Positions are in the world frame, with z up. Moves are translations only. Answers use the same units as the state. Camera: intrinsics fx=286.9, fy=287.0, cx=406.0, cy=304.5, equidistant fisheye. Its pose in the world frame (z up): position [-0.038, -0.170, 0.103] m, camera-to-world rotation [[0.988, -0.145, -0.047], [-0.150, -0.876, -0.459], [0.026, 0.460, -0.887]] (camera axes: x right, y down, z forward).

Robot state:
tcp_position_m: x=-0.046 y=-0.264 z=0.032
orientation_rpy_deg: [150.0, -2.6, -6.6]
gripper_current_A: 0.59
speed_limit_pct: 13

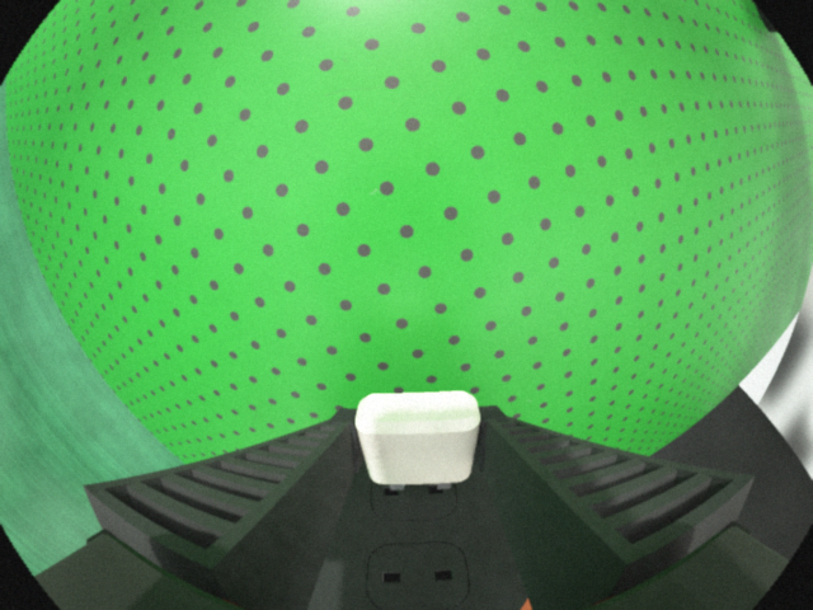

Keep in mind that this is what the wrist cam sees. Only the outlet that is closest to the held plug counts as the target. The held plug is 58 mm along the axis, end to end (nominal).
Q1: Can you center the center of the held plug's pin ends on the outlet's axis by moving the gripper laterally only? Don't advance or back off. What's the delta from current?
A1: x=-0.003 y=0.000 z=-0.001
